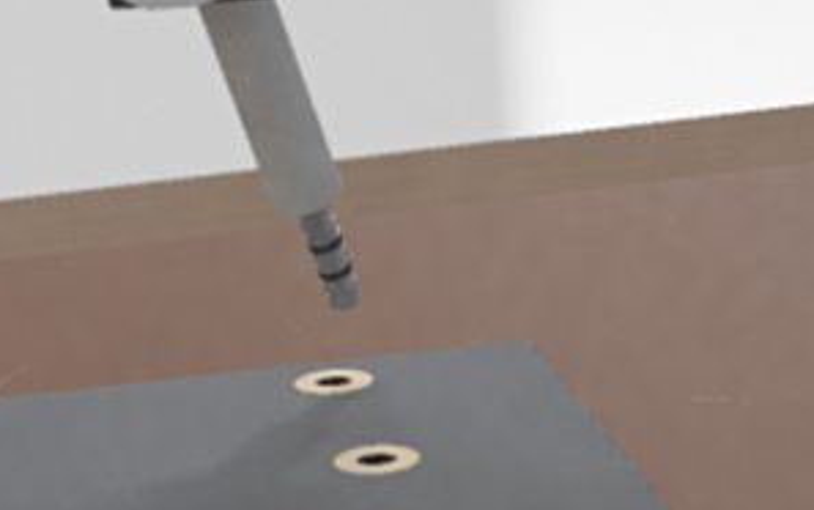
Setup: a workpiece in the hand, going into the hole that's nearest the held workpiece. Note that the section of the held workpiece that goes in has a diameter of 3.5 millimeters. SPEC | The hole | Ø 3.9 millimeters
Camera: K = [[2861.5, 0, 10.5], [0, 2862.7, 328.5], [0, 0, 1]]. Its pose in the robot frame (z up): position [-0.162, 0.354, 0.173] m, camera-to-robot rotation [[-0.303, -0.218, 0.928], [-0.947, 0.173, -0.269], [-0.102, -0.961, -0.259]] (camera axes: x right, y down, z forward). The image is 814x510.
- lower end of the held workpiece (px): x=347, y=302
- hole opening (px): x=333, y=381
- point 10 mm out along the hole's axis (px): x=326, y=287
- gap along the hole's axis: 7.8 mm
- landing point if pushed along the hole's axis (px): x=353, y=376
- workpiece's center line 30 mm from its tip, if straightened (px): x=326, y=11
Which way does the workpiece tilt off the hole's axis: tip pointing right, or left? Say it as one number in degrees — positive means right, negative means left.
+13
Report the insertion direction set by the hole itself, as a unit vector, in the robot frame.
[0.00, 0.00, -1.00]
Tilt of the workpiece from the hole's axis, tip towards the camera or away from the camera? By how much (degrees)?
away, 21 degrees
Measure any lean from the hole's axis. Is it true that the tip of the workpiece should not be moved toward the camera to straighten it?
No
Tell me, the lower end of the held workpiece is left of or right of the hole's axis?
right
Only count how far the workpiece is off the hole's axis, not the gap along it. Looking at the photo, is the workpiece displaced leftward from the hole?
No
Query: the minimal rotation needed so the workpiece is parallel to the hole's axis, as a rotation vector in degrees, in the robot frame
[20, 13, 0]
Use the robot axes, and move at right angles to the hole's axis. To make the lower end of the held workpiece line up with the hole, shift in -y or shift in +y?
+y
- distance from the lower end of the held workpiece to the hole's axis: 2.5 mm
